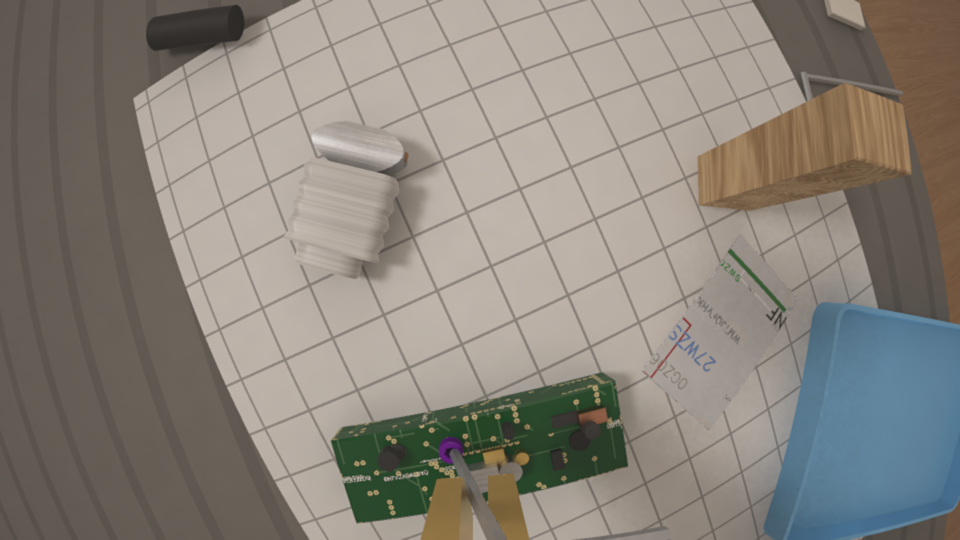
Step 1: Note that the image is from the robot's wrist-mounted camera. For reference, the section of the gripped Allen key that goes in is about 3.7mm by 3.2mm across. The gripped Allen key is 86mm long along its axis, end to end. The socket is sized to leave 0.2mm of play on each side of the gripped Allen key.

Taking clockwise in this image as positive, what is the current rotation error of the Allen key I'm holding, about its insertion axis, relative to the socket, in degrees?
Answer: +14°
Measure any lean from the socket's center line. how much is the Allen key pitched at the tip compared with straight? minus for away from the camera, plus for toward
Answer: -9°
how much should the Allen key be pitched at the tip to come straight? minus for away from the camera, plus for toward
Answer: +9°
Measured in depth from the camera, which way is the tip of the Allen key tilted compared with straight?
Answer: Away from the camera
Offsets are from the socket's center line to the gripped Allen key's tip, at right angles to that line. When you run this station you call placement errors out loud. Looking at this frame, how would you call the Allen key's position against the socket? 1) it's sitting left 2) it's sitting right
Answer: 2
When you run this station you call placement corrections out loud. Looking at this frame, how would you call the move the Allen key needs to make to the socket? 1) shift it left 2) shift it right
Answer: 1
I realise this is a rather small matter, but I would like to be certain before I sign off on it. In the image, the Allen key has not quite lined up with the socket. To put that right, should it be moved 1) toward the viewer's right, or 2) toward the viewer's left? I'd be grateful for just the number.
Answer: 2
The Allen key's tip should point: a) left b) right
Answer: b
